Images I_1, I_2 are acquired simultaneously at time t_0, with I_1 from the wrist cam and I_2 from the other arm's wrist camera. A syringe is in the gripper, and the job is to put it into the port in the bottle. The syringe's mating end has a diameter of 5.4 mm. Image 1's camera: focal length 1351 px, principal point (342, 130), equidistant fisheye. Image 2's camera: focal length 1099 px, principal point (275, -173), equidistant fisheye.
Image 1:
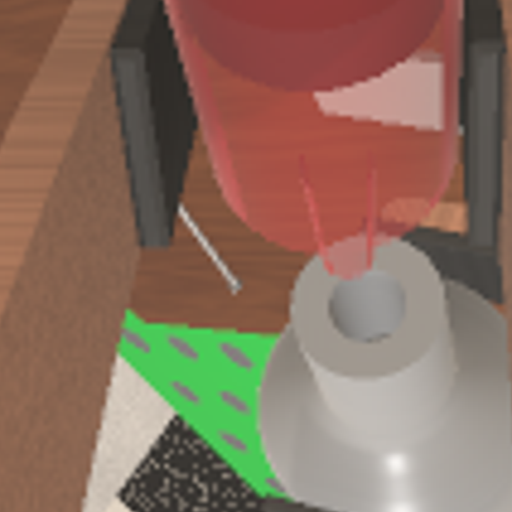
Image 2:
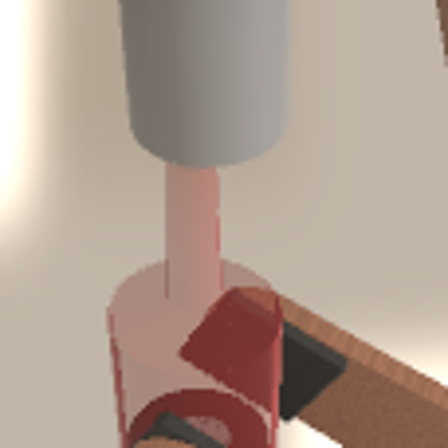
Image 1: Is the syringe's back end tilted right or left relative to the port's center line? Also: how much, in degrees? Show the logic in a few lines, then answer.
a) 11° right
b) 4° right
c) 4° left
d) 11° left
Leading end at (348, 255)
30 mm back along its center line: (324, 65)
If it were straight, that would be at (290, 67)
The difference has a component of 33.1 px right
At about 15.78 px/mm, that's 33.1 / 15.78 = 2.1 mm
Its back end leans asin(2.1 / 30) = 4° that way, so its leading end points left
Final answer: b

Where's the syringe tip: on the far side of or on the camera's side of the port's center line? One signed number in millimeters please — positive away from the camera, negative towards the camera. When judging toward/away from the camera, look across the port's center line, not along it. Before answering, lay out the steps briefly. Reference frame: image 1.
Image 1: leading end at (348, 255), port at (367, 305)
Image 2: leading end at (191, 155), port at (209, 116)
Let g be the gap along the axis, d the offset away from image 1's camera, and s the offset to the right in image 1
s ≈ -0.4 mm
In image 1 it looks 4.4 mm out along the axis: 0.38 g + 0.93 d = 4.4
In image 2 it looks 3.5 mm out along the axis: 0.79 g - 0.38 d + 0.48 s = 3.5
Solving: g = 5.8 mm, d = 2.4 mm
Final answer: +2.4

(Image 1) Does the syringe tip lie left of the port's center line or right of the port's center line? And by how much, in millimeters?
left, 0.4 mm
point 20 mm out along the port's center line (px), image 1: (337, 205)
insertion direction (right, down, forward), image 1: [0.12, 0.48, 0.87]
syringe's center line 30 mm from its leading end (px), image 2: (196, 381)
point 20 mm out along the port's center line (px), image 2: (216, 278)
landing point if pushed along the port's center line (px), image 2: (189, 104)
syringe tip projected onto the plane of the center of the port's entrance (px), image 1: (356, 281)
